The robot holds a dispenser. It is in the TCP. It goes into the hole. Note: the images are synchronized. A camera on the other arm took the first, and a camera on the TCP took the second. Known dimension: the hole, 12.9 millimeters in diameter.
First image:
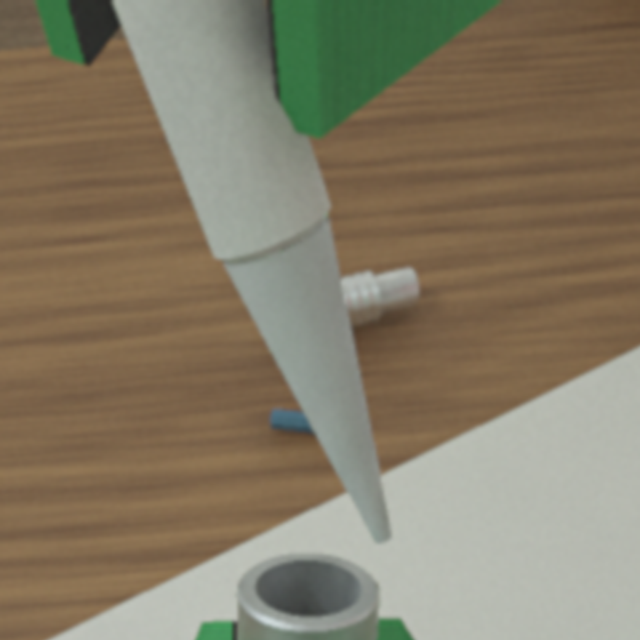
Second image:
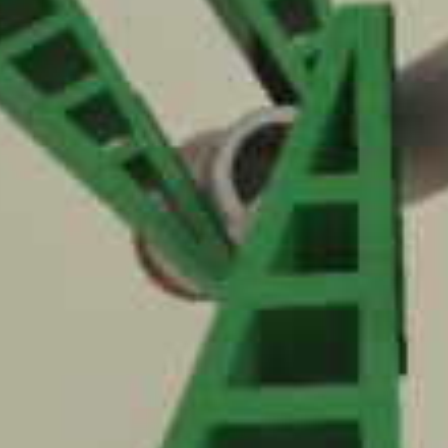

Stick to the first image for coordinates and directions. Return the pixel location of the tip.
[383, 538]
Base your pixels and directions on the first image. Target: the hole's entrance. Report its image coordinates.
[308, 587]
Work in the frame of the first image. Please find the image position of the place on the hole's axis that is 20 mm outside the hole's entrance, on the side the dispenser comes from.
[313, 432]
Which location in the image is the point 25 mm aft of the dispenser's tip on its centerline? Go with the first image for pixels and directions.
[314, 348]
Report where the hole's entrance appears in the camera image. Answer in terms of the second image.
[282, 172]
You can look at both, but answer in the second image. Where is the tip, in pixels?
[235, 230]
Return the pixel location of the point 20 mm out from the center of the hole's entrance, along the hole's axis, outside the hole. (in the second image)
[304, 156]
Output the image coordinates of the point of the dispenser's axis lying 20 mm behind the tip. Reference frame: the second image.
[310, 190]
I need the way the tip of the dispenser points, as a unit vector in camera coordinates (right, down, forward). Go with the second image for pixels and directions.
[-0.51, 0.30, 0.81]
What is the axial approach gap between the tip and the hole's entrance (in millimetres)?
4.7
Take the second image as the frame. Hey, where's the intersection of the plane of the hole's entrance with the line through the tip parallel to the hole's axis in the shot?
[232, 233]
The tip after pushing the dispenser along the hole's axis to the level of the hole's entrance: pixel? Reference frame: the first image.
[380, 571]
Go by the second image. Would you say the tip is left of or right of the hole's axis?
left
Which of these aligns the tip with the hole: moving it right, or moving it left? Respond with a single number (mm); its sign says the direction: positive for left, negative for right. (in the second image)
-6.1
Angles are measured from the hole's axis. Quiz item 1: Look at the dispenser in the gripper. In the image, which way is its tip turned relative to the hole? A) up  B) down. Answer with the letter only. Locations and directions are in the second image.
B
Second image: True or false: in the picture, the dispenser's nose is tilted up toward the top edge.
False
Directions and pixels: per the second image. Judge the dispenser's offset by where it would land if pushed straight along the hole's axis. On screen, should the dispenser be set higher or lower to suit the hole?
higher
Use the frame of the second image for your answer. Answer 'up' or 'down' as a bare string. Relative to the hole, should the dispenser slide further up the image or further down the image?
up
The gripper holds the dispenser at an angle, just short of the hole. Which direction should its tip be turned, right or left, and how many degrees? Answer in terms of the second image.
Right, 19 degrees
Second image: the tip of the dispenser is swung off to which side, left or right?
left
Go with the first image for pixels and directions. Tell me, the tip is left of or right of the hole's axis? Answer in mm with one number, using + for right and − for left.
8.6
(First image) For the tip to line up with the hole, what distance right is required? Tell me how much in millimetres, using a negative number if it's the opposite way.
-8.6
